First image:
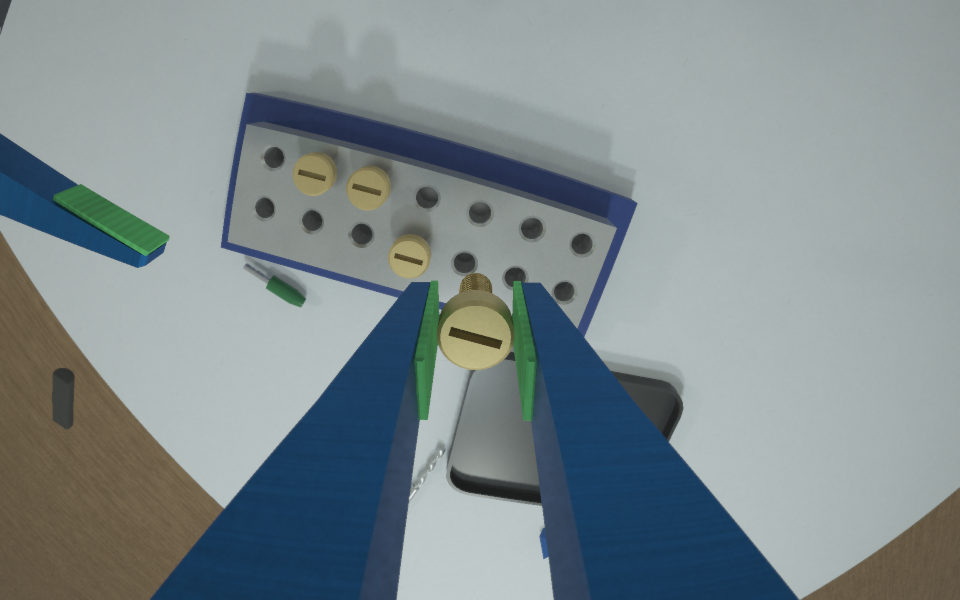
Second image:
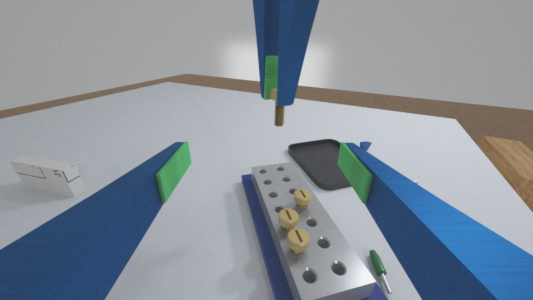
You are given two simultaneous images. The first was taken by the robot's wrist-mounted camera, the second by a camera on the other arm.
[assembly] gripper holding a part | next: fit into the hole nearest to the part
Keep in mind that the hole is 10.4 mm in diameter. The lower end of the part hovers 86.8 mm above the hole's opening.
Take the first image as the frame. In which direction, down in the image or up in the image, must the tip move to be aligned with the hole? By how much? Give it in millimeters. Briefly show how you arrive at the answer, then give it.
Tip at [475, 287], hole at [480, 213]
Gap along the axis ≈ 86.8 mm
Pushed straight in, it lands at [476, 220]
Its miss has a component of 7.2 px down in the image
Scale that way ≈ 2.1 px/mm
Offset = 7.2 / 2.1 = 3.4 mm
So: 3.4 mm up

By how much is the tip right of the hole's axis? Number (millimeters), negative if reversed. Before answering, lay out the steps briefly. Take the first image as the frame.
Tip at [475, 287], hole at [480, 213]
Gap along the axis ≈ 86.8 mm
Pushed straight in, it lands at [476, 220]
Its miss has a component of 3.9 px left
Scale that way ≈ 2.17 px/mm
Offset = 3.9 / 2.17 = 1.8 mm
So: -1.8
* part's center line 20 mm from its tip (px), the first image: [475, 314]
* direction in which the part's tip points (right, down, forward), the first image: [-0.01, -0.38, 0.93]
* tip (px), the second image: [279, 125]
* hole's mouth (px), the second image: [272, 194]
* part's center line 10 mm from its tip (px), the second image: [279, 115]
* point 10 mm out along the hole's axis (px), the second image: [273, 187]
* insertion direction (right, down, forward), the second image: [-0.01, 0.88, 0.47]
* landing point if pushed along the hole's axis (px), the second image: [276, 194]
